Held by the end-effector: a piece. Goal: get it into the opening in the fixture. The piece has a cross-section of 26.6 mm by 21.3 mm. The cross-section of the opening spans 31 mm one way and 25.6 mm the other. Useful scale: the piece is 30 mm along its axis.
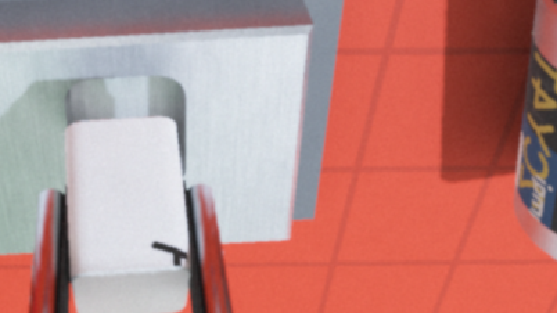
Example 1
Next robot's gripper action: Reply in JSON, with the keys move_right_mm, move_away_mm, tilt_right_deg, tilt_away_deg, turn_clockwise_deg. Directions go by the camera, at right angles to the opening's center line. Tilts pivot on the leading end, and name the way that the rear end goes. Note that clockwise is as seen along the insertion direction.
{"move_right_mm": 1.5, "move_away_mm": 5.2, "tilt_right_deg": -2, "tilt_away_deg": -23, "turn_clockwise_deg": -1}
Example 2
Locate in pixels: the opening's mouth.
[127, 137]
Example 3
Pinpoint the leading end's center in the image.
[120, 151]
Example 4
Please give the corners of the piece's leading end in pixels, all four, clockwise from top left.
[63, 121], [176, 114], [170, 177], [72, 183]
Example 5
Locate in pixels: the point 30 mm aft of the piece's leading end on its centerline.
[131, 294]
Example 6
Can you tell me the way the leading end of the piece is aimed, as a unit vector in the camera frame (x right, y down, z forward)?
[-0.07, -0.89, 0.46]
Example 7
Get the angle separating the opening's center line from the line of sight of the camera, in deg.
38°
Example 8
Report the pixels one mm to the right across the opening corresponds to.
4.6
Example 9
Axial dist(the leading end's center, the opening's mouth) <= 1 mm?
no
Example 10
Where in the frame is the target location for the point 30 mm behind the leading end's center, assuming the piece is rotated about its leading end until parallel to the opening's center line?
[124, 259]
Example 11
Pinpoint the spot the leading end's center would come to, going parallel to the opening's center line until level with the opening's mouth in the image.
[119, 118]
